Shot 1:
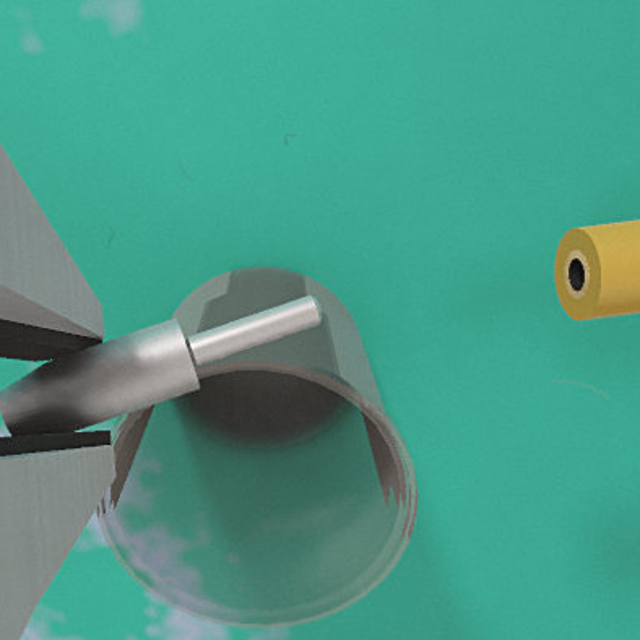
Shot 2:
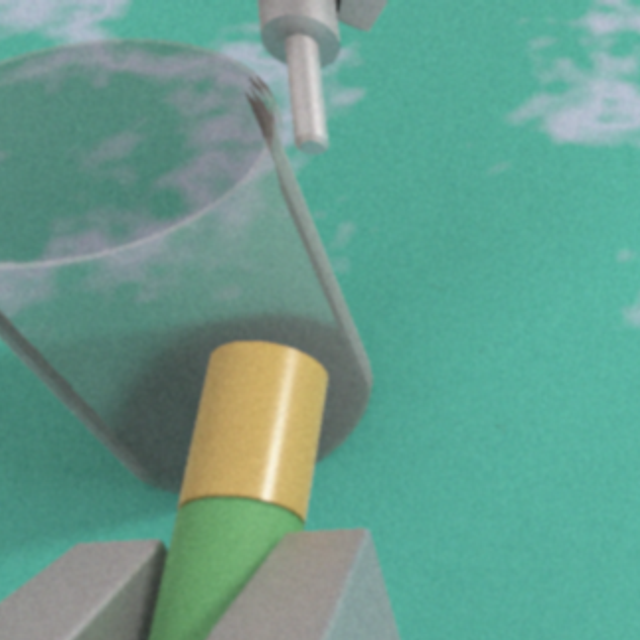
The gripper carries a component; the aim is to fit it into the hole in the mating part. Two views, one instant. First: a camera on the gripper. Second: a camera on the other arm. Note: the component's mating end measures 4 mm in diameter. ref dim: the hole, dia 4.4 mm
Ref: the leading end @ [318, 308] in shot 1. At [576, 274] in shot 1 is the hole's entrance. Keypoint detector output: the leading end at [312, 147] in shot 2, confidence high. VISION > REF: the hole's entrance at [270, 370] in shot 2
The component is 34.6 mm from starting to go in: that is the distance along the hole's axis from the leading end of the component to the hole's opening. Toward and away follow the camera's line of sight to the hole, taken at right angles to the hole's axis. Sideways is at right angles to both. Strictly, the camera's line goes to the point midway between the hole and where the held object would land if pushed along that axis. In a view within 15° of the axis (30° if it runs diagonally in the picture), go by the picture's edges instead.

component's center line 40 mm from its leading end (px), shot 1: [27, 408]
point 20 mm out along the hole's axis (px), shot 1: [428, 294]
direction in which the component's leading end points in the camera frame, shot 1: [0.95, -0.33, 0.02]
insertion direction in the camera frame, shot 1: [0.99, -0.13, 0.03]
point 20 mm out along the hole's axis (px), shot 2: [295, 235]
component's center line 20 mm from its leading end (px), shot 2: [300, 31]
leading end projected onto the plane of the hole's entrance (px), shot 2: [270, 370]
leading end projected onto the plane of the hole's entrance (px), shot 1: [576, 274]
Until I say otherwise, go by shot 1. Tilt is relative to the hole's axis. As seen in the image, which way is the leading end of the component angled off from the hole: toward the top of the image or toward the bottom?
top
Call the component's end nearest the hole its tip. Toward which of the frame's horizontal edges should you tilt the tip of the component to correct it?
Toward the bottom edge
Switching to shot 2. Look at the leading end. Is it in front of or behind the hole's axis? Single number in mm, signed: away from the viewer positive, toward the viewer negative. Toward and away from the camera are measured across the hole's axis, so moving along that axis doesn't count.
0
